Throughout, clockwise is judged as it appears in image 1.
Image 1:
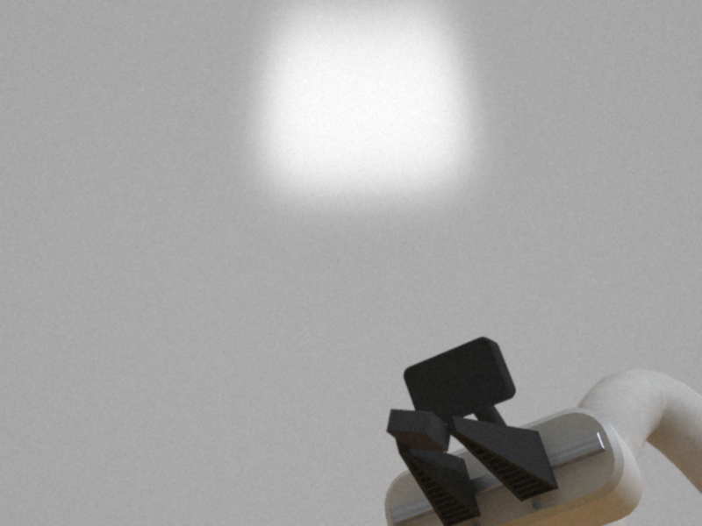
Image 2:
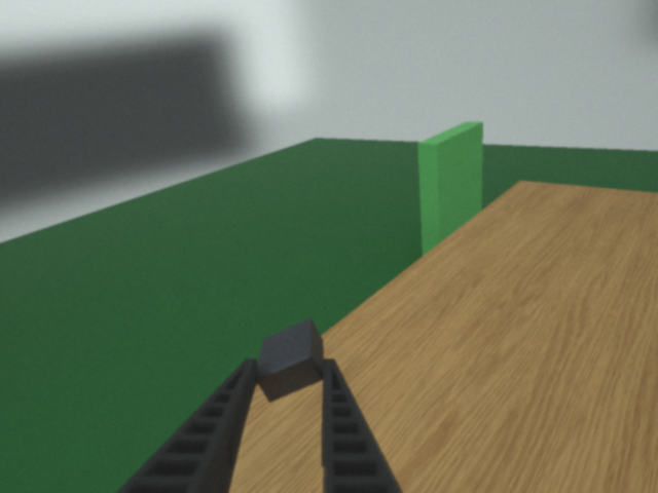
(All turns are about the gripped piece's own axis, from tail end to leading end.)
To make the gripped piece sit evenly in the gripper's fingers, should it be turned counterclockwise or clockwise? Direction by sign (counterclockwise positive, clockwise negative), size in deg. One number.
25
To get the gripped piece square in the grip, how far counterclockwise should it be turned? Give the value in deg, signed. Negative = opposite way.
25
